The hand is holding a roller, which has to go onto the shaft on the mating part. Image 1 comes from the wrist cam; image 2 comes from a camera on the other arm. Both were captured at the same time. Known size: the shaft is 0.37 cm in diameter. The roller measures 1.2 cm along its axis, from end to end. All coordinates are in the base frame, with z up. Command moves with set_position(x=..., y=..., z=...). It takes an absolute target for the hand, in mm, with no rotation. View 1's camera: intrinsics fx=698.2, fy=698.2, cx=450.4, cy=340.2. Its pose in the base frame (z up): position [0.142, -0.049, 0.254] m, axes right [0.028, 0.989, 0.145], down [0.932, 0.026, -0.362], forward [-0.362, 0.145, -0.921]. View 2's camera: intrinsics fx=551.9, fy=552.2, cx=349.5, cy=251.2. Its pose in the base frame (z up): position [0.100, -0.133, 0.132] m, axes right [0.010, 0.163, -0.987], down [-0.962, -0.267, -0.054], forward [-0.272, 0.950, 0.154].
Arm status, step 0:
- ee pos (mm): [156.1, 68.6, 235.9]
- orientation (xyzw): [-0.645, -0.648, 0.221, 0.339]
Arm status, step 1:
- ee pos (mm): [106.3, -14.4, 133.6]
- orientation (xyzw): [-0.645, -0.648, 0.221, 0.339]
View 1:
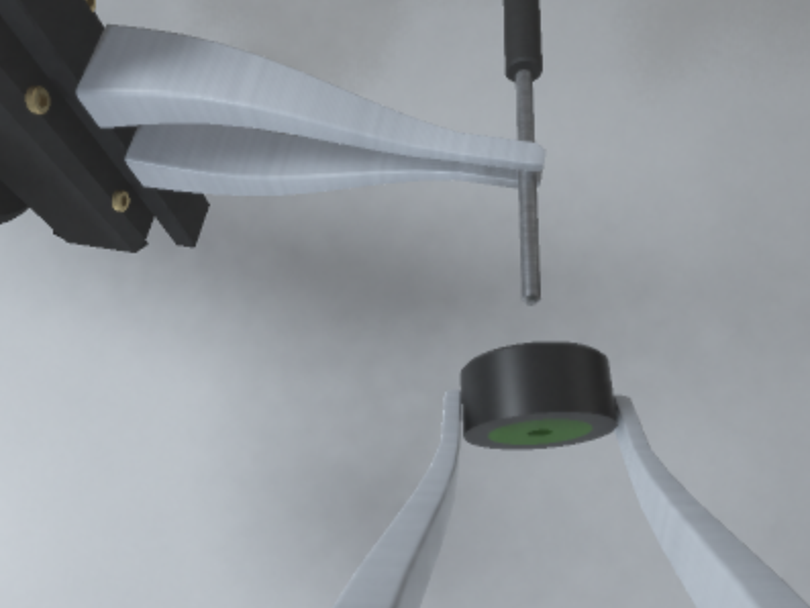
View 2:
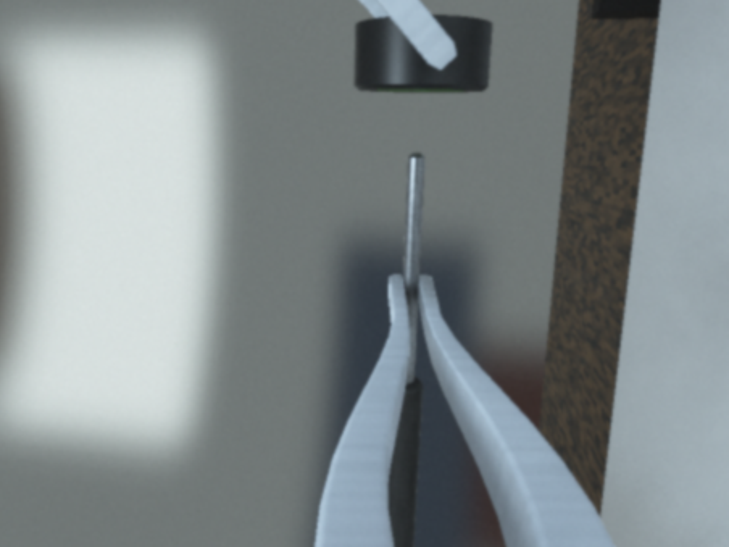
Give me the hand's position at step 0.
[156.1, 68.6, 235.9]
